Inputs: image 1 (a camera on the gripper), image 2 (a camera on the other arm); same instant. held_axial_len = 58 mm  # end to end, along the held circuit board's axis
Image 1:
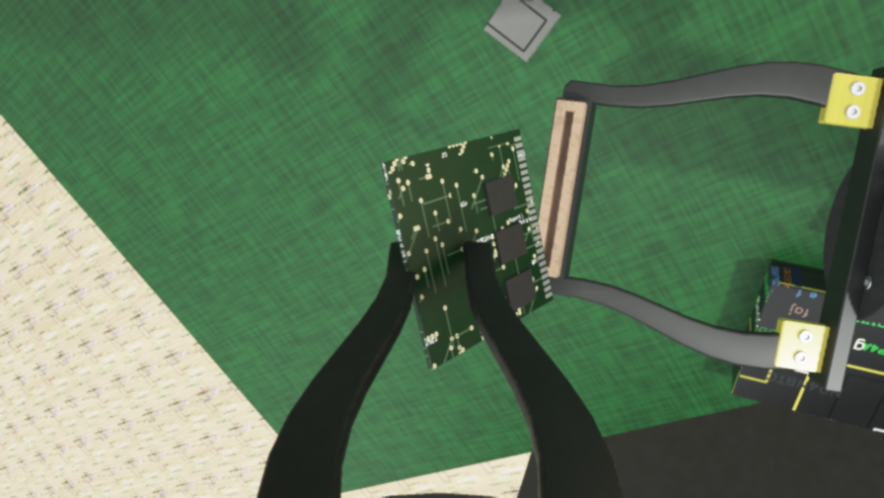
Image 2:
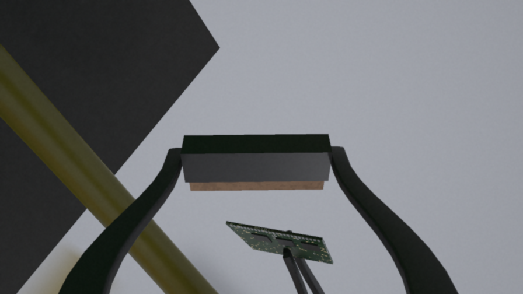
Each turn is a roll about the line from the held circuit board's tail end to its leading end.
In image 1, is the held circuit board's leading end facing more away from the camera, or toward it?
away
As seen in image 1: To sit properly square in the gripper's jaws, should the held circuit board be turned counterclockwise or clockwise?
clockwise
